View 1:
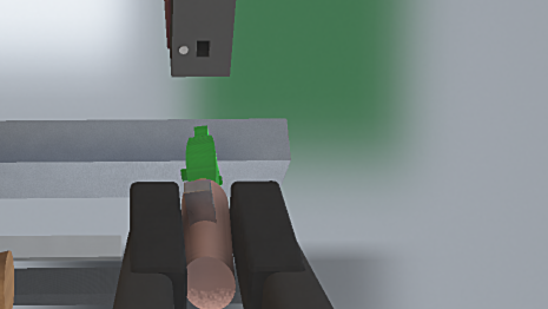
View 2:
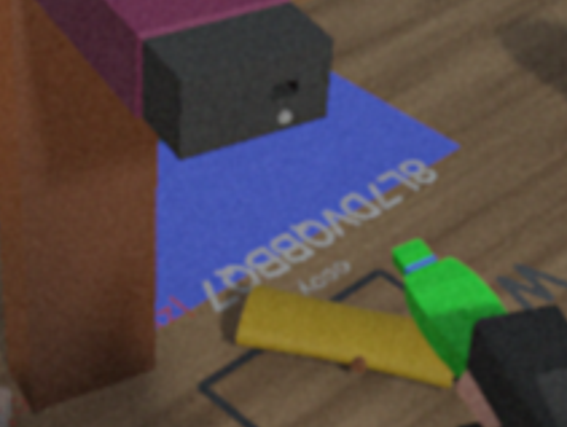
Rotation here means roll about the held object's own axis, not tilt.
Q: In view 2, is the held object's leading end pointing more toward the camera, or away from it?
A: away
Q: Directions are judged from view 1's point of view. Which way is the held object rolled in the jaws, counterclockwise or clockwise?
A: counterclockwise
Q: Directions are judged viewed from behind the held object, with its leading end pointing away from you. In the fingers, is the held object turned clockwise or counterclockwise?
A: counterclockwise
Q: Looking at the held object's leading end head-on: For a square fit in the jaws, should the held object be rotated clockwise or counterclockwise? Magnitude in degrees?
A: 10.0° counterclockwise
